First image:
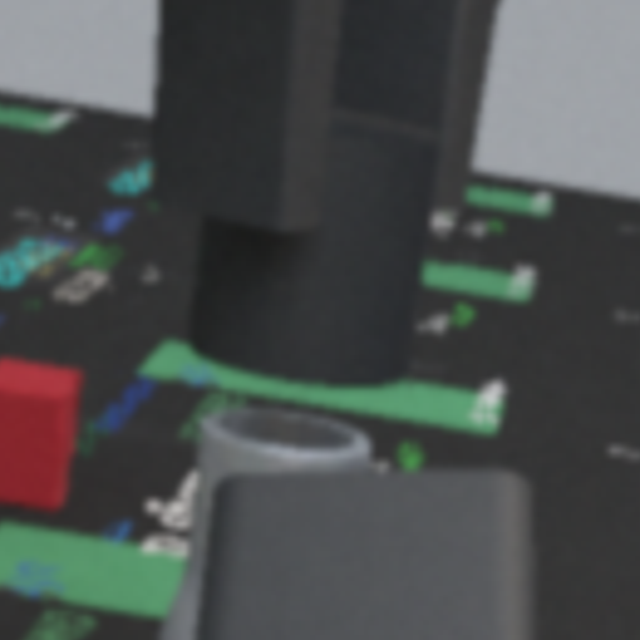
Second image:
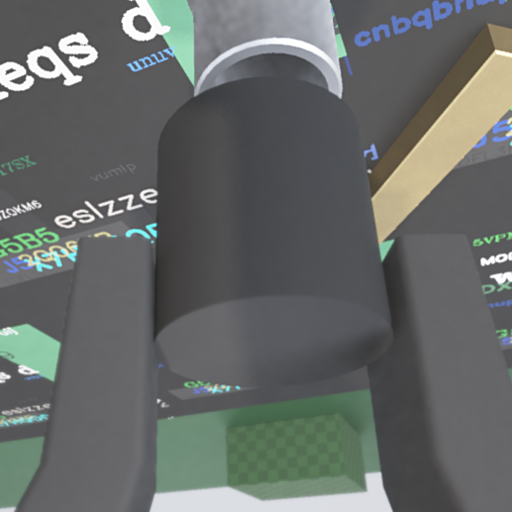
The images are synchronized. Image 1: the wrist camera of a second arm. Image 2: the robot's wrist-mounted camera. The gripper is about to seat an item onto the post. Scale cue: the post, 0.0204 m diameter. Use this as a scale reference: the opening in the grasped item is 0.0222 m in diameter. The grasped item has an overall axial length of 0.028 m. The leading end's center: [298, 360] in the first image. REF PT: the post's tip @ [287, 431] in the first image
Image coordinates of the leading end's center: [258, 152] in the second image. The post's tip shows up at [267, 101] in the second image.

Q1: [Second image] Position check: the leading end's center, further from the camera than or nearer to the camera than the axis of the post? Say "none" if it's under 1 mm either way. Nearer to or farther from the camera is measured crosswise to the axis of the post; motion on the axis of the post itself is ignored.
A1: none

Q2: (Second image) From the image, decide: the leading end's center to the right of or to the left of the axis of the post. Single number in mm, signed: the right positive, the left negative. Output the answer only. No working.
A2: -1.8

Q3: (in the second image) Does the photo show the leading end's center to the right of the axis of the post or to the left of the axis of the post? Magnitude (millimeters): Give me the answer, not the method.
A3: Left, 1.8 mm
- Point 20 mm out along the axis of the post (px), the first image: [309, 266]
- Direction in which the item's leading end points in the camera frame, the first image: [-0.16, 0.92, 0.35]
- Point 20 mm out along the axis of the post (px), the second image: [277, 222]
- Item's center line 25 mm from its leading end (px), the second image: [269, 322]
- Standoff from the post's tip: 8.3 mm
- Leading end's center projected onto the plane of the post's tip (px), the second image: [255, 105]
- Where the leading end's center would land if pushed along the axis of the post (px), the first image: [289, 427]
